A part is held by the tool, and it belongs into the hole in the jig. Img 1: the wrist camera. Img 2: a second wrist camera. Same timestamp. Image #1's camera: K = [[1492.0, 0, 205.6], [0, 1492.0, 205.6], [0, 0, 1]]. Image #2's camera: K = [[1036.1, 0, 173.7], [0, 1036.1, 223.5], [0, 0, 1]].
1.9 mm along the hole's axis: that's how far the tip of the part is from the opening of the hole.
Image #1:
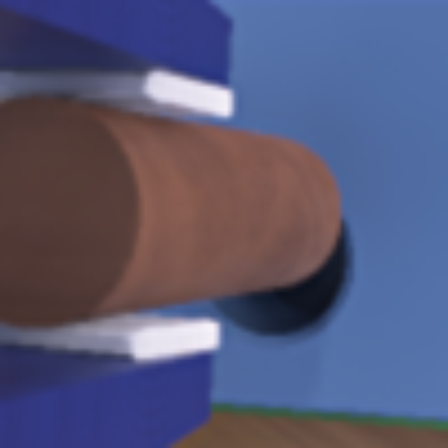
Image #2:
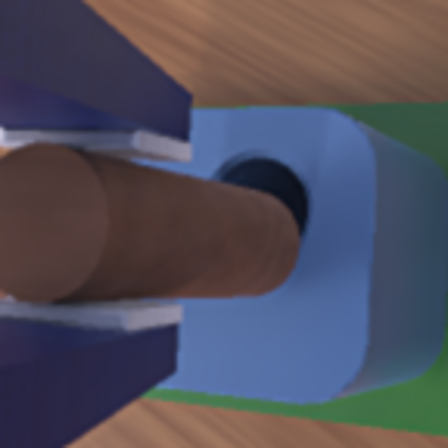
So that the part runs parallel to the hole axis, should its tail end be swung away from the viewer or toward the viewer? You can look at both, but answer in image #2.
away
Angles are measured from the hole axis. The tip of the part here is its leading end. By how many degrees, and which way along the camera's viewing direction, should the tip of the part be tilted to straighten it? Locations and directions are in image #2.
3° toward the camera
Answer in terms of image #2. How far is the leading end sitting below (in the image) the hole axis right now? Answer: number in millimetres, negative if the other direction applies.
5.7
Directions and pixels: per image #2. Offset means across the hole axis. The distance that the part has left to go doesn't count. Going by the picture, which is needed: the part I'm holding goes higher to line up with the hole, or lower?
higher
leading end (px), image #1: (267, 211)
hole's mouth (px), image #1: (269, 261)
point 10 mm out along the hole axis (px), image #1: (248, 266)
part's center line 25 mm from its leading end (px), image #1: (195, 211)
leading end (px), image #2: (248, 244)
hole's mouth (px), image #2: (255, 209)
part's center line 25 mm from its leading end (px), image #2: (183, 237)
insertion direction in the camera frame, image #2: [0.46, 0.07, 0.88]
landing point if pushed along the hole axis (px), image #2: (253, 244)
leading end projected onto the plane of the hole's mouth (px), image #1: (271, 211)
